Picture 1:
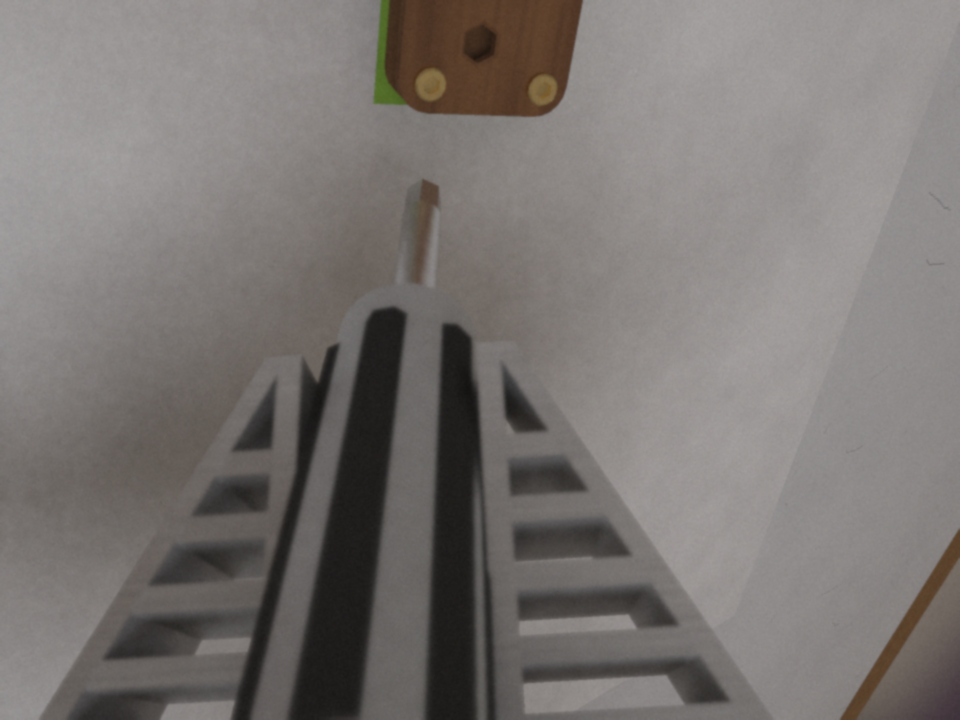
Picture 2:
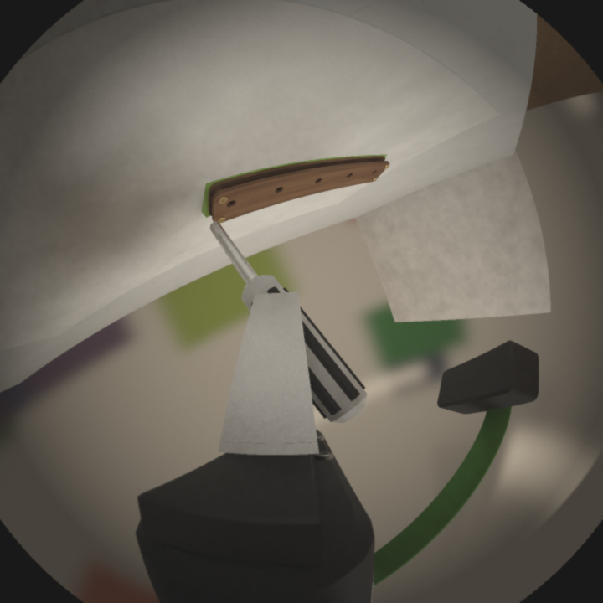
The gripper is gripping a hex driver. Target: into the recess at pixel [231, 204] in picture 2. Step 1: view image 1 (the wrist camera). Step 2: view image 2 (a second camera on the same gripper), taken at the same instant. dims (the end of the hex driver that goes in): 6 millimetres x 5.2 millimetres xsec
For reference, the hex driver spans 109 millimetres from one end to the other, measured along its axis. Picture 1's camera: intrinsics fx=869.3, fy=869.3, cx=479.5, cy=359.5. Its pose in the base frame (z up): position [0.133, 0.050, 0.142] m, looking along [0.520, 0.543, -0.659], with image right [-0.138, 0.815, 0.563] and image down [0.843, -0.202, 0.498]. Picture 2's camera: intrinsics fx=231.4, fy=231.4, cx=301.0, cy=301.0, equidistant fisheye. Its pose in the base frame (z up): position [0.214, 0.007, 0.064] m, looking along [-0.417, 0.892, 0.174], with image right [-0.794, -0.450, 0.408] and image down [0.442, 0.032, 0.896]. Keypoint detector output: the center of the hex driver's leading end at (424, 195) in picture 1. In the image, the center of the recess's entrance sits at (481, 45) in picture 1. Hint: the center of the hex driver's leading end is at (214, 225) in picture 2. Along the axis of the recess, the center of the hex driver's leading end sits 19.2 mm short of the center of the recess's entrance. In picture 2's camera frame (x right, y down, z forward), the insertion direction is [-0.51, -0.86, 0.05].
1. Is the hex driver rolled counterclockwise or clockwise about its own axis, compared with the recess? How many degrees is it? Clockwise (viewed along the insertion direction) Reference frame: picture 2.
Counterclockwise, 12°
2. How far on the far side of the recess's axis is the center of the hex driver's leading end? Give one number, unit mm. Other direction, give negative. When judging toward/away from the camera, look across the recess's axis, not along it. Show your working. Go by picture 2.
Picture 2: leading end at (214, 225), recess at (231, 204)
Picture 1: leading end at (424, 195), recess at (481, 45)
Let g be the gap along the axis, d the offset away from picture 2's camera, and s the offset to the right in picture 2
s ≈ -14.5 mm
In picture 2 it looks 5.1 mm out along the axis: 0.84 g + 0.54 d + 0.03 s = 5.1
In picture 1 it looks 24.4 mm across the axis (down is positive): -0.73 d - 0.68 s = 24.4
Solving: g = 19.4 mm, d = -19.9 mm
Answer: -19.9
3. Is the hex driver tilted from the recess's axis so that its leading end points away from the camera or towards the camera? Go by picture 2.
Away
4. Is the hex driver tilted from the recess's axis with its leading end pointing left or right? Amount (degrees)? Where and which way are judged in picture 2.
Left, 6°
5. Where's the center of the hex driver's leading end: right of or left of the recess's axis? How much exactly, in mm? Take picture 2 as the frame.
Left, 14.5 mm
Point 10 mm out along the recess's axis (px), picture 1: (502, 60)
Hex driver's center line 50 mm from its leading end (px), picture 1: (407, 353)
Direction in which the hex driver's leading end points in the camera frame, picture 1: [-0.01, -0.53, 0.85]
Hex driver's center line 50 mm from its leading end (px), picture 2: (261, 292)
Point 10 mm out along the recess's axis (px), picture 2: (238, 215)
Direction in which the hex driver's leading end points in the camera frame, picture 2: [-0.59, -0.73, 0.35]
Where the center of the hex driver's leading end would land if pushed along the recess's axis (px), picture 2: (201, 200)
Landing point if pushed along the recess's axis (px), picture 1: (393, 154)
